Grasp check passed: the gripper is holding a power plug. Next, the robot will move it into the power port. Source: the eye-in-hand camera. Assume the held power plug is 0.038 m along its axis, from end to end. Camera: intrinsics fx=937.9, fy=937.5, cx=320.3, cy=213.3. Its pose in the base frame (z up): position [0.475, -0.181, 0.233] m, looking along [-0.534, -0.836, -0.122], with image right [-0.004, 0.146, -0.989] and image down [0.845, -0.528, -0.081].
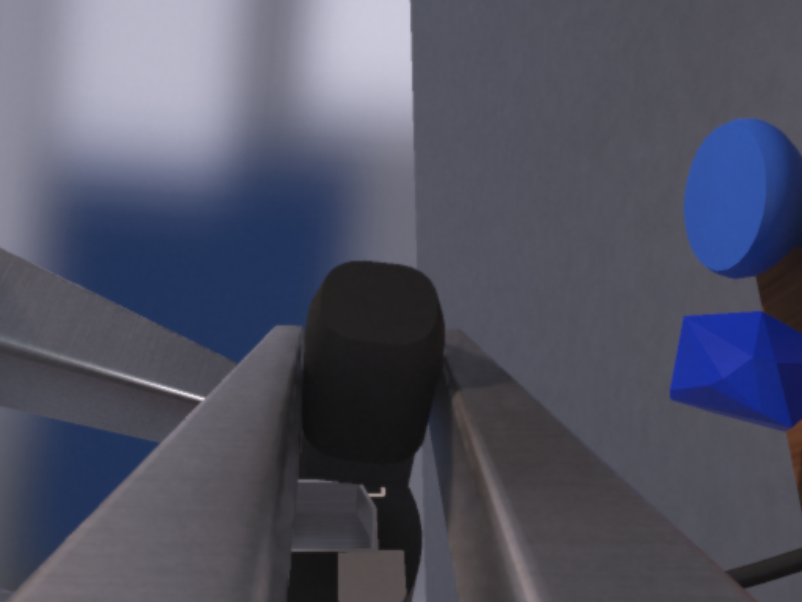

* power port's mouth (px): (325, 515)
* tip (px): (359, 452)
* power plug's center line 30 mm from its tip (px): (374, 337)
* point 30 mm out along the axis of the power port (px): (328, 421)
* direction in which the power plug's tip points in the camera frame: [-0.04, 0.70, 0.71]
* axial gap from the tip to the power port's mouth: 14.2 mm
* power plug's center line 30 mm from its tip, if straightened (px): (368, 342)
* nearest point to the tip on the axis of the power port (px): (326, 474)
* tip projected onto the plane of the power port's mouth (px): (355, 494)
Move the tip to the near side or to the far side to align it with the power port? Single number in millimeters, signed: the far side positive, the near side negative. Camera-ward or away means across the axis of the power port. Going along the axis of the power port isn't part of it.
-4.1
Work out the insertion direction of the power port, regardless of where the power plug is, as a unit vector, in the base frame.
[0.19, -0.97, -0.13]
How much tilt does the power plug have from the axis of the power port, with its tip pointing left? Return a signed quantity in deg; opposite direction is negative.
1.6
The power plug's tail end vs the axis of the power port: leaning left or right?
right
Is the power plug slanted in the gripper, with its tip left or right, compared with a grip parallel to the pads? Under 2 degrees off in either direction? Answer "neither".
left
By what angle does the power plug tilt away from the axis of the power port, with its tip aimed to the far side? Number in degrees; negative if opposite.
-1.7
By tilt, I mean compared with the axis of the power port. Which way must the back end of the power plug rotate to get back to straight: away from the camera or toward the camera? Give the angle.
Toward the camera, 1.7°
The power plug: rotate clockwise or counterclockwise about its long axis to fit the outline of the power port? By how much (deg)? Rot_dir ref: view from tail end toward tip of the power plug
counterclockwise, 6.5 degrees
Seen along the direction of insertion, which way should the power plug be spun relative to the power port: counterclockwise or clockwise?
It should be spun counterclockwise.
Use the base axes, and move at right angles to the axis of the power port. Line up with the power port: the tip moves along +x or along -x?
+x
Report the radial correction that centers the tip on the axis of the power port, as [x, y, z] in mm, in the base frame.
[3.7, 0.0, 5.2]
